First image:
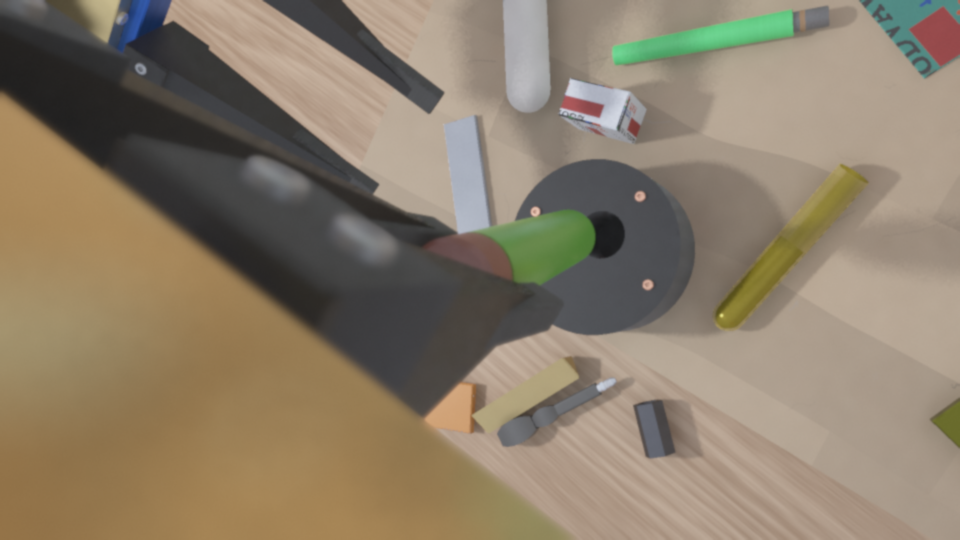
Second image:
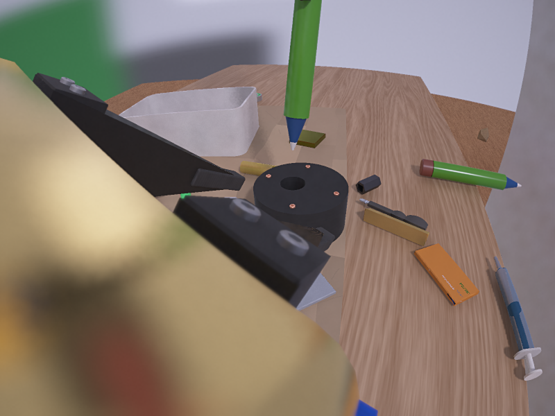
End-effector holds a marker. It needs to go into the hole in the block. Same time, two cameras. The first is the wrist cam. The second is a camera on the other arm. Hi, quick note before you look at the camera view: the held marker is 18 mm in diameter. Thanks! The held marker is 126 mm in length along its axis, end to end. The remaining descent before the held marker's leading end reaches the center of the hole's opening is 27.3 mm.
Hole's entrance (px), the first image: (601, 234)
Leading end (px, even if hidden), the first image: (583, 230)
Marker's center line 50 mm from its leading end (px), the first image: (549, 244)
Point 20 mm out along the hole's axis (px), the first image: (585, 230)
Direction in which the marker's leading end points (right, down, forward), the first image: [0.34, -0.14, 0.93]
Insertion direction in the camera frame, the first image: [0.45, 0.03, 0.89]
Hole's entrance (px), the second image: (292, 183)
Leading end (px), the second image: (292, 149)
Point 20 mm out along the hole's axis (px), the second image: (292, 159)
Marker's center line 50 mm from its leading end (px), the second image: (300, 80)
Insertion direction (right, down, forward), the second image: [0.04, 0.80, 0.60]
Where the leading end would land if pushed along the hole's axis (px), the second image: (293, 182)
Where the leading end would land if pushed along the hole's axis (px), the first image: (604, 236)
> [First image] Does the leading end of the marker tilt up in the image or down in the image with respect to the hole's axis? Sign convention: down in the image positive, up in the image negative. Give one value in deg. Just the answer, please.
-8
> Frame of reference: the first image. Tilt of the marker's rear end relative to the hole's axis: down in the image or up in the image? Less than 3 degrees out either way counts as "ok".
Down
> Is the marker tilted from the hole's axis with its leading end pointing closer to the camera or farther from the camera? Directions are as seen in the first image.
Farther
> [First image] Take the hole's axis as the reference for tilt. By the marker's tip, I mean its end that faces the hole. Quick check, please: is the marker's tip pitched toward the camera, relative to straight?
No
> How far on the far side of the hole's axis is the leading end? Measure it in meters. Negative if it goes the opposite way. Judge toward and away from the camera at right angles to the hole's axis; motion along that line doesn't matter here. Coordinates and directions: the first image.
-0.0017
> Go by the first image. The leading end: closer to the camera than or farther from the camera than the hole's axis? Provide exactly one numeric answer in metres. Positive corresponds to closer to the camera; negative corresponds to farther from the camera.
0.0017
